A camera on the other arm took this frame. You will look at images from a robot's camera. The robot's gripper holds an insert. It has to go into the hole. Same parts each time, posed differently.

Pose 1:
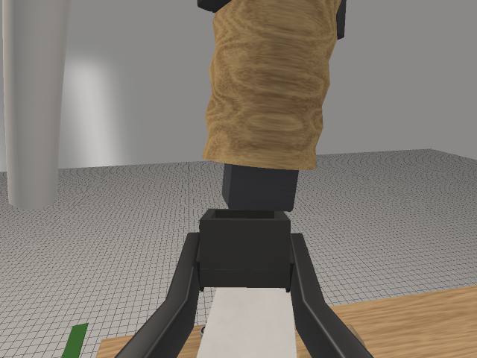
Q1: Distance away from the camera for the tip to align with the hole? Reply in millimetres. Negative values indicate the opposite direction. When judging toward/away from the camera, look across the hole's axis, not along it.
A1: 0
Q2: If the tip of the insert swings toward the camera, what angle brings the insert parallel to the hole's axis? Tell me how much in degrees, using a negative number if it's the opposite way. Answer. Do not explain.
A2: +7
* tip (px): [255, 204]
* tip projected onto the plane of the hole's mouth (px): [255, 214]
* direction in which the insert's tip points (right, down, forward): [-0.10, 0.98, 0.18]

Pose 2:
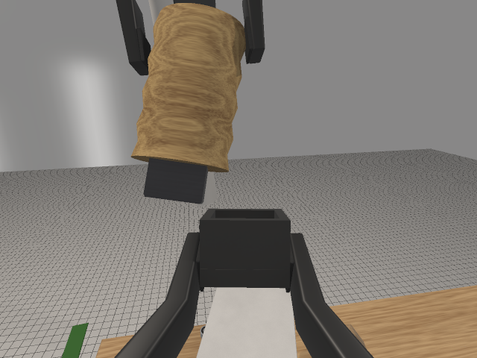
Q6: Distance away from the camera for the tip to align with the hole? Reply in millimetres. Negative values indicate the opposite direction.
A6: -19
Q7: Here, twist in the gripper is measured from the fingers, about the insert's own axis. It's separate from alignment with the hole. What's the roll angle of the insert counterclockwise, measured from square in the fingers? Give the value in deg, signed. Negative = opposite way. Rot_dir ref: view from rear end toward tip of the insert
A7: +2
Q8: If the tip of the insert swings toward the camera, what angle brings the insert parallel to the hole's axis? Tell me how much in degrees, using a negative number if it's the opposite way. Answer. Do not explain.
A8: -8
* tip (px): [175, 200]
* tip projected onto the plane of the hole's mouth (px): [175, 207]
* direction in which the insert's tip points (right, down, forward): [-0.13, 0.99, -0.10]
